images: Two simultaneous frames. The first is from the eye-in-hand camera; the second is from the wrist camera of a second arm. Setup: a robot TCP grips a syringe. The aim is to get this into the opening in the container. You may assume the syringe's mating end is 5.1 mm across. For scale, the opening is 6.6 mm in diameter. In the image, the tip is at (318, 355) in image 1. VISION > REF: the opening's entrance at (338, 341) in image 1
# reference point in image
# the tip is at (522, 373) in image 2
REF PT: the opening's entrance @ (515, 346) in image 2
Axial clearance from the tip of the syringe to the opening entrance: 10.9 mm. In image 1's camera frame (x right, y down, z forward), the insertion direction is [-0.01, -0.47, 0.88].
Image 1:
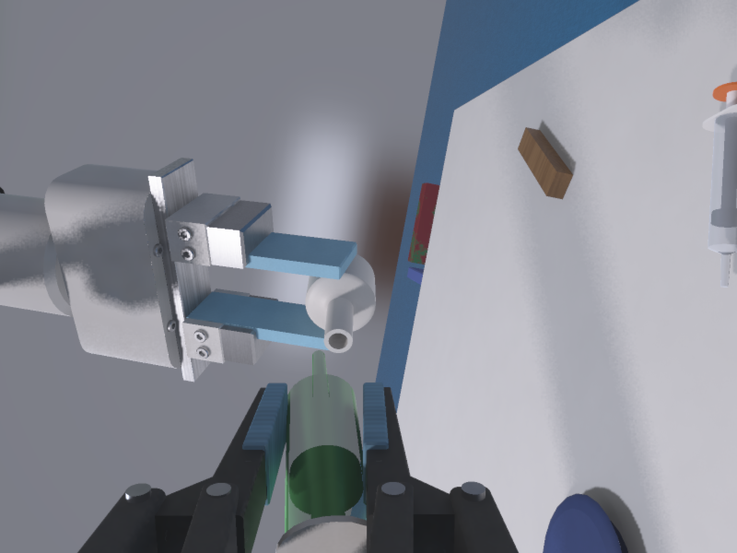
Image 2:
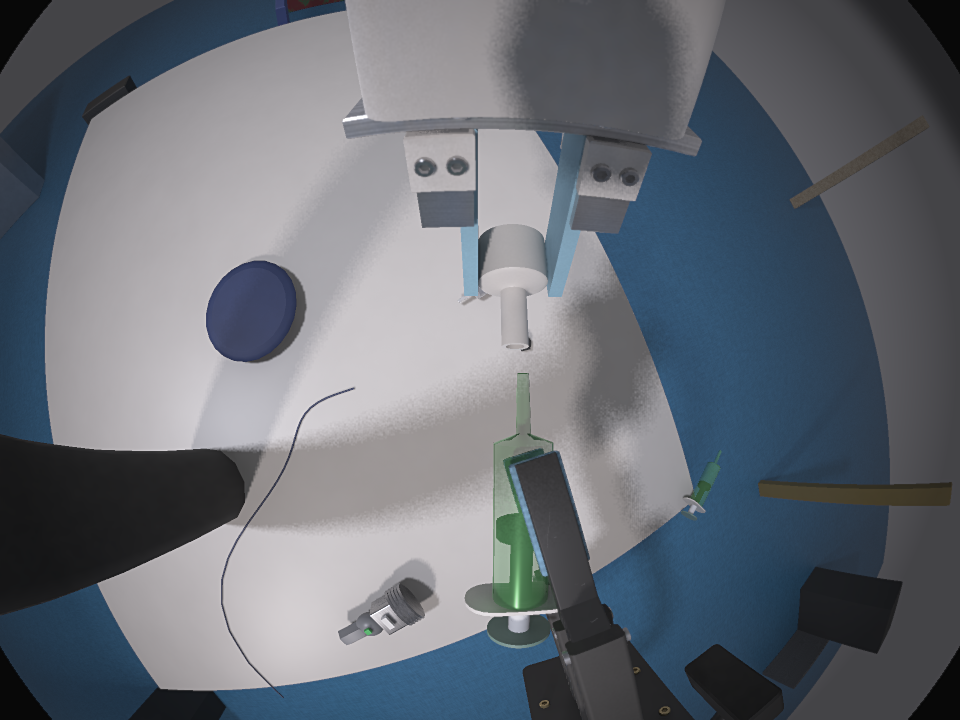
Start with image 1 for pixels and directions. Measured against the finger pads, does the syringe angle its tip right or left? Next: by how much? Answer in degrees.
left, 6°
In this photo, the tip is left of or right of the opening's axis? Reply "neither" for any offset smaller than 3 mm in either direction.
left
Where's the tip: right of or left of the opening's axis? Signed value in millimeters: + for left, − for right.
6.1
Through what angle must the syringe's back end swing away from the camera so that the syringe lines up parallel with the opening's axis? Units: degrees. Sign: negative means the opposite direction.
1
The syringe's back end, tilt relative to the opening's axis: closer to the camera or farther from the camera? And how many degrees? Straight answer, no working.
closer, 1°
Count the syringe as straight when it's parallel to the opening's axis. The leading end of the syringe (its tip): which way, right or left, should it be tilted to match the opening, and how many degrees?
Right, 6°
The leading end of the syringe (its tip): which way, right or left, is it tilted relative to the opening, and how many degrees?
Left, 6°
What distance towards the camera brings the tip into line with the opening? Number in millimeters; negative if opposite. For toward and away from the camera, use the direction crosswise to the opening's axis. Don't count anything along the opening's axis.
-1.2
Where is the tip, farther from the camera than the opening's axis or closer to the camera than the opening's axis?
closer
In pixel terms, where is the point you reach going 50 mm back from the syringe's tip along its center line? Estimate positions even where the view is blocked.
(325, 469)
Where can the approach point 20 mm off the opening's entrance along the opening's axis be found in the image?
(336, 377)
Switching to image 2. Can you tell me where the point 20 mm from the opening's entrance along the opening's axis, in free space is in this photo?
(516, 402)
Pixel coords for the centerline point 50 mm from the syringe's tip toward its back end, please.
(522, 518)
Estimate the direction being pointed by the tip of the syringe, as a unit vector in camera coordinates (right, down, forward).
[0.00, -0.99, 0.13]
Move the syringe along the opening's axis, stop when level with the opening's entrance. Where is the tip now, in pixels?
(522, 342)
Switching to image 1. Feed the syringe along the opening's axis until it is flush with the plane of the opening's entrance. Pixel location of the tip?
(320, 336)
